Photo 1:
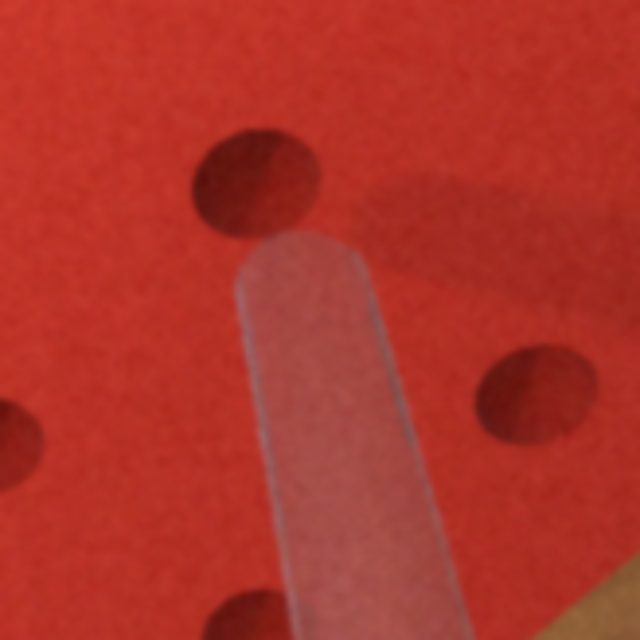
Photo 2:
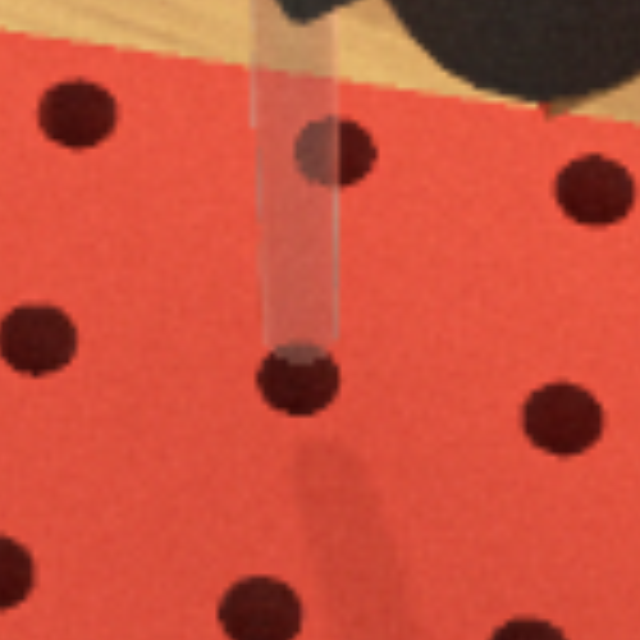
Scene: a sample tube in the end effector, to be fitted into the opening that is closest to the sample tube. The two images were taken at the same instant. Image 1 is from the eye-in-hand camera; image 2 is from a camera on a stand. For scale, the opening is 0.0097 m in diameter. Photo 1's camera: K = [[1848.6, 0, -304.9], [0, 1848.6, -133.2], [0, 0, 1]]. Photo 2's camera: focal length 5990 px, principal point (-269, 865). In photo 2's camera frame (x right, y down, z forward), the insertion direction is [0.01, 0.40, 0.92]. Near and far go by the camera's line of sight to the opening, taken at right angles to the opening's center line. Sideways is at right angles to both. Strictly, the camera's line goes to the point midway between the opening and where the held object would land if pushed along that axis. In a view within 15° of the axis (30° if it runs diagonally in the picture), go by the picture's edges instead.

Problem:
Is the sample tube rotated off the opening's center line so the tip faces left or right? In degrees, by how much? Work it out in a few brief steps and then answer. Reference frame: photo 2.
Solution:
Tip at (300, 333)
50 mm back along its center line: (293, 51)
If it were straight, that would be at (335, 106)
The difference has a component of 49.3 px left
At about 9.42 px/mm, that's 49.3 / 9.42 = 5.2 mm
Its rear end leans asin(5.2 / 50) = 6° that way, so its tip points right
Final answer: Right, 6°
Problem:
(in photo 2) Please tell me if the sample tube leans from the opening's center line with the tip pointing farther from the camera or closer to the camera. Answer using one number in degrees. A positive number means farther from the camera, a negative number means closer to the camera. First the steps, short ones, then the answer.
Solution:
If it were straight, the sample tube would be seen about 29° from end-on
It's seen about 37° from end-on
Its rear end leans 37 - 29 = 8° farther from the camera, so its tip points closer to the camera
Final answer: -8
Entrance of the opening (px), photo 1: (256, 185)
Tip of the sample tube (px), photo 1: (301, 281)
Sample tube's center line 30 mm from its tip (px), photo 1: (372, 593)
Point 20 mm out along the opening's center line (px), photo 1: (341, 346)
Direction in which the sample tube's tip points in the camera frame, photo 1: [0.17, -0.36, 0.92]
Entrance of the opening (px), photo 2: (298, 379)
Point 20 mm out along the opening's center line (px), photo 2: (311, 294)
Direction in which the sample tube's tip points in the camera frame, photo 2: [0.09, 0.53, 0.84]
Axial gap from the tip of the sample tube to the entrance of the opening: 11.5 mm
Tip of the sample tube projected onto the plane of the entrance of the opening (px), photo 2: (293, 381)
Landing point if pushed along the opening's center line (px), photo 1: (255, 193)
